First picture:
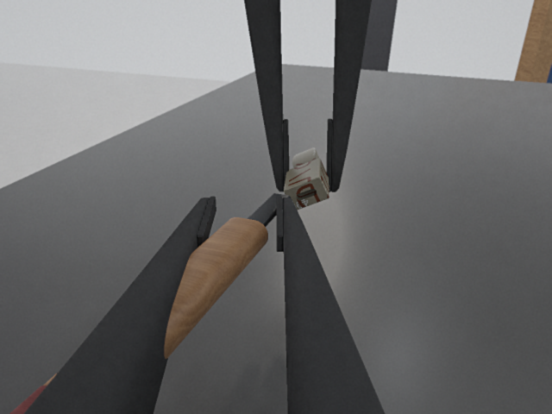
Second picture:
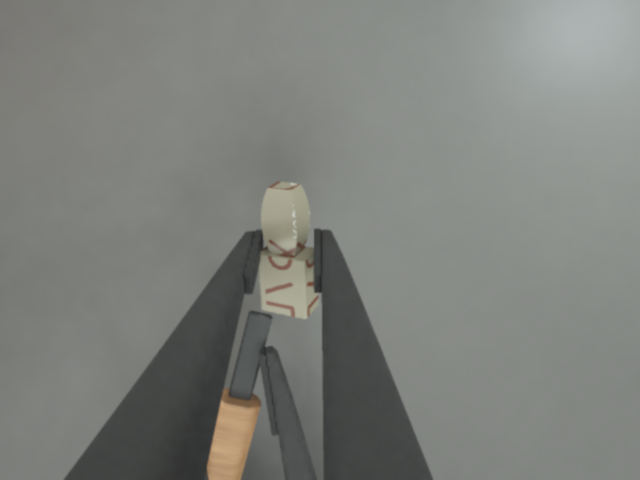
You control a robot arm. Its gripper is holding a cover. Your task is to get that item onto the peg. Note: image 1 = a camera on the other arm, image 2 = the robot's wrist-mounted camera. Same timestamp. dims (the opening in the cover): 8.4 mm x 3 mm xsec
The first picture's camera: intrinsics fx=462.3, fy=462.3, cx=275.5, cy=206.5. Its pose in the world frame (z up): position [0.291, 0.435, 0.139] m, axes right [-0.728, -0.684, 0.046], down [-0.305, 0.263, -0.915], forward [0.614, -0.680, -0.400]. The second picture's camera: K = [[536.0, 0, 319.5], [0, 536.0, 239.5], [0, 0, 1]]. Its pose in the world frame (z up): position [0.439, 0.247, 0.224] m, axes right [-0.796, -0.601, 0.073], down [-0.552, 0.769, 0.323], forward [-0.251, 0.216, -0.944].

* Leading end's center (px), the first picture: (306, 194)
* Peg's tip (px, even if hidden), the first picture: (282, 196)
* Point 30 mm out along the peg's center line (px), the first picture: (306, 172)
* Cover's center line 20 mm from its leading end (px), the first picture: (307, 173)
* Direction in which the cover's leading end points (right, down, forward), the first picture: [-0.08, 0.47, -0.88]
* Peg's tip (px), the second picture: (261, 313)
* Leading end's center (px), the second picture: (290, 307)
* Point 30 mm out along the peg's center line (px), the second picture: (283, 224)
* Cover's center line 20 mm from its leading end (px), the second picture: (287, 248)
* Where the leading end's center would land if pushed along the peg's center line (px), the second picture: (286, 319)
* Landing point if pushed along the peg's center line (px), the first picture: (302, 198)
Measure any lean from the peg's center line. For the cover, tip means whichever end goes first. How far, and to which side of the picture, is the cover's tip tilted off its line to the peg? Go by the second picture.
16° to the right
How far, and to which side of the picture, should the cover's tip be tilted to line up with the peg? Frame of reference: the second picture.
16° to the left
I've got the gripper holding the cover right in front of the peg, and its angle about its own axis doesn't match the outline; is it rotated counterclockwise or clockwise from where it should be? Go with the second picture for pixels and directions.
It's rotated 24° clockwise from where it should be.
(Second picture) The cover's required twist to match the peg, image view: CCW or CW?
CCW
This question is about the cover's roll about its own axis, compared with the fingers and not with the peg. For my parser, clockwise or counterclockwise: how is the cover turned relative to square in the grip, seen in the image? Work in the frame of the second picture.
clockwise
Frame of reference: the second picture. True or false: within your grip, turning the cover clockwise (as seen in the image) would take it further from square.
True
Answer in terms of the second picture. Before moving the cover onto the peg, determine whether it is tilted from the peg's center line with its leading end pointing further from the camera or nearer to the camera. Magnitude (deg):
6 degrees further
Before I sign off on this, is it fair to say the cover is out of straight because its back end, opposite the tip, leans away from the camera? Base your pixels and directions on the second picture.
No
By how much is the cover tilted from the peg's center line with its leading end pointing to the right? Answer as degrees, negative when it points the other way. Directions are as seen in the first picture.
16
